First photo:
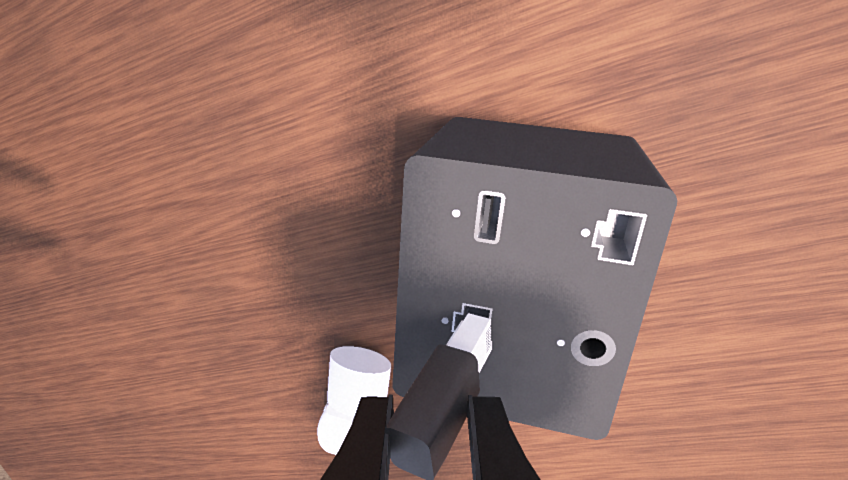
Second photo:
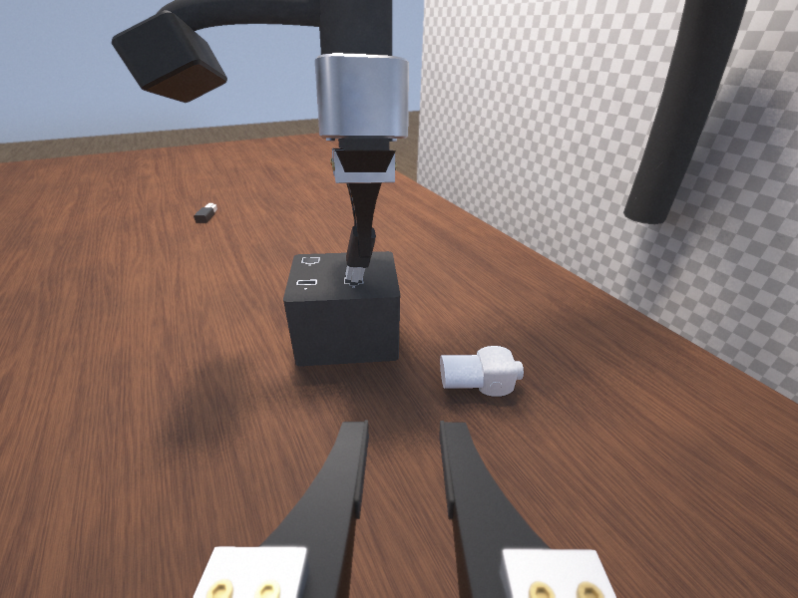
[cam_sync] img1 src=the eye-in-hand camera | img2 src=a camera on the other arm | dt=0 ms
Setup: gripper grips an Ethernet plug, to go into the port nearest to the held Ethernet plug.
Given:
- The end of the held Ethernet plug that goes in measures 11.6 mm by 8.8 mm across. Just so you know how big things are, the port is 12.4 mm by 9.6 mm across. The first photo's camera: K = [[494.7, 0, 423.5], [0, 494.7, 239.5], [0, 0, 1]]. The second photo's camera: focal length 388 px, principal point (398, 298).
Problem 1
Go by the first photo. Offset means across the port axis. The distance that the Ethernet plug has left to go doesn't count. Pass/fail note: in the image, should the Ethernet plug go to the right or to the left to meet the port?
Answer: To the left
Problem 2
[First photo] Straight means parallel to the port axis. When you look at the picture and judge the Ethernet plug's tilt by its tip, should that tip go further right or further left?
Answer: The tip should go further left.
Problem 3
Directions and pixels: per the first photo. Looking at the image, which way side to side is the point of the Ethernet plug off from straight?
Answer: Right
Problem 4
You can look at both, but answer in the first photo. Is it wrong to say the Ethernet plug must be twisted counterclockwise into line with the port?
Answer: Yes
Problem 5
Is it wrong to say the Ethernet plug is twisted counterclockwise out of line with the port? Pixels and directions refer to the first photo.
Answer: No
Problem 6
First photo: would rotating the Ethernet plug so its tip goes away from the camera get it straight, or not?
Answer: yes
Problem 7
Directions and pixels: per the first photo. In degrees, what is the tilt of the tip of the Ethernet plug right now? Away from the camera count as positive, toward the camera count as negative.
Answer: -13°
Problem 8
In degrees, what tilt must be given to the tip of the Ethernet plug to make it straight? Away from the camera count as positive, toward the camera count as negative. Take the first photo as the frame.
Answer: +13°
